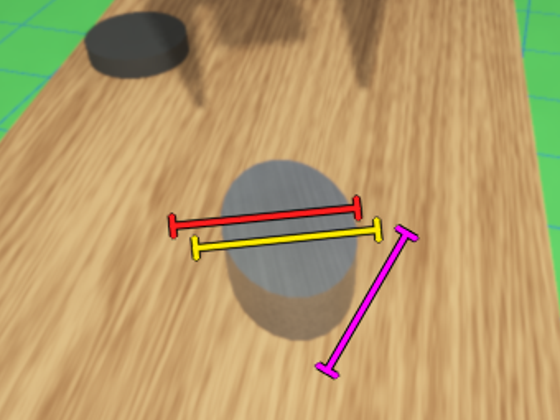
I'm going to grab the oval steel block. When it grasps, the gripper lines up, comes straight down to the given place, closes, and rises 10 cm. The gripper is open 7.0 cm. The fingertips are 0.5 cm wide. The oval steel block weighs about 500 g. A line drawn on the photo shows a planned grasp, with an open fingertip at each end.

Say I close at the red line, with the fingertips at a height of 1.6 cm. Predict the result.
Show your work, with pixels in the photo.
Open fingertips: (172, 226) and (357, 208)
Way in: clear.
The fingers overlap it by 0.7 cm from their tips.
Width at the pads: 4.6 cm
Once gripped, the pads press on it about 10° from head-on.
Weight: about 500 g
Center of mass: (289, 243), 1.1 cm horizontally from the middle of where it's gripped
The pads can hold that.
Answer: It's held firmly, and lifts cleanly.
